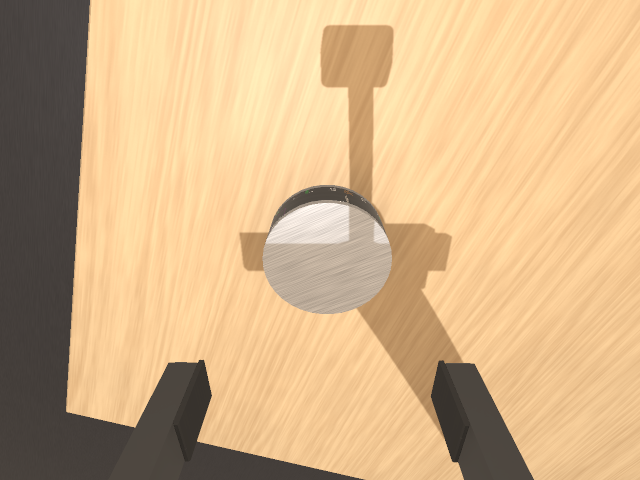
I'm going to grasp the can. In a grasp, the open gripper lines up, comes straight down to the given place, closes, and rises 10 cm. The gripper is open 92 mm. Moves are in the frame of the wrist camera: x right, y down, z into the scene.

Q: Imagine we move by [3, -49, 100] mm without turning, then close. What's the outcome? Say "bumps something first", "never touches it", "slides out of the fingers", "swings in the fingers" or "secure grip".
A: secure grip

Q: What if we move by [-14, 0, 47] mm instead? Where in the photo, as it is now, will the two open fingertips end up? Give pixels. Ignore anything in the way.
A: [211, 342] and [378, 342]

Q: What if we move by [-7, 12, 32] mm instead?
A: [215, 374] and [398, 375]

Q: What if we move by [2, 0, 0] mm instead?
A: [212, 377] and [437, 378]

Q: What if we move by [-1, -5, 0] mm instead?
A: [206, 366] and [431, 367]

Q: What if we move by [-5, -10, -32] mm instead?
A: [157, 389] and [452, 390]

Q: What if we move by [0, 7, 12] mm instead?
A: [217, 383] and [424, 383]

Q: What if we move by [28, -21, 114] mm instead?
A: [296, 287] and [419, 287]
